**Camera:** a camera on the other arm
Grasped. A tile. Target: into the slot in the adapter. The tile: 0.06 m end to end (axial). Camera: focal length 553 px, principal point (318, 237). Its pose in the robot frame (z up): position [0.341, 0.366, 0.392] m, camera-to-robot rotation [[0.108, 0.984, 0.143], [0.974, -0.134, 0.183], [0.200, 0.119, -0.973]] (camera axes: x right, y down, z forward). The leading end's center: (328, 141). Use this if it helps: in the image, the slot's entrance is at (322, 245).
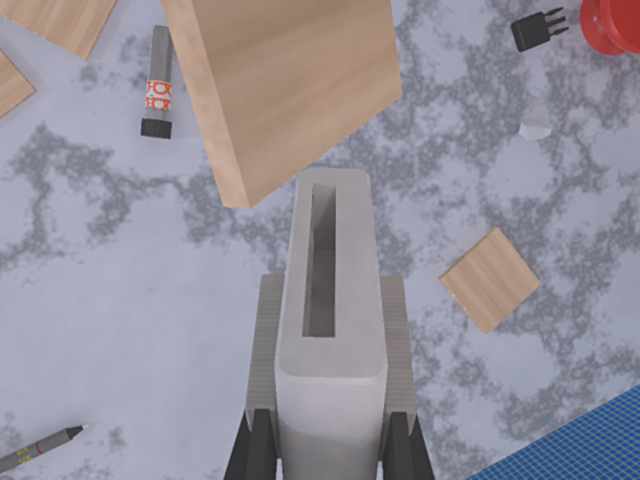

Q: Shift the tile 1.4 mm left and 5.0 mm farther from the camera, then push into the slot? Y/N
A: No. Tilt the tile's back end 11.2° right and 7.4° closer to the camera, pivoting on its leading end. Turn it 29.3° counterclockwise, as seen from its back end. Then make that move, and push it straight in.
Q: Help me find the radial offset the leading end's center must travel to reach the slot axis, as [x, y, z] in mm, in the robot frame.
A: [-2.4, -0.2, -4.6]
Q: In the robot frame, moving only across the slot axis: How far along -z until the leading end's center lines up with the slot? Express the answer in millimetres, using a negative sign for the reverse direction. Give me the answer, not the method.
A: 4.6
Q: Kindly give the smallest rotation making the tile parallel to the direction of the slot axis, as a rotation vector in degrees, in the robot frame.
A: [-4, 10, -8]
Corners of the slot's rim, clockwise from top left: (313, 182), (336, 183), (335, 337), (301, 337)
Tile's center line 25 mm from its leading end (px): (303, 12)
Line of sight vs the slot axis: 53.9°
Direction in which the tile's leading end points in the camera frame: [0.20, 0.87, 0.46]
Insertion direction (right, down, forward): [0.00, 0.82, 0.58]
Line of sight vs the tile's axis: 72.3°
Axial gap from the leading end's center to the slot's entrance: 29.9 mm
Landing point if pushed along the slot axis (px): (328, 258)
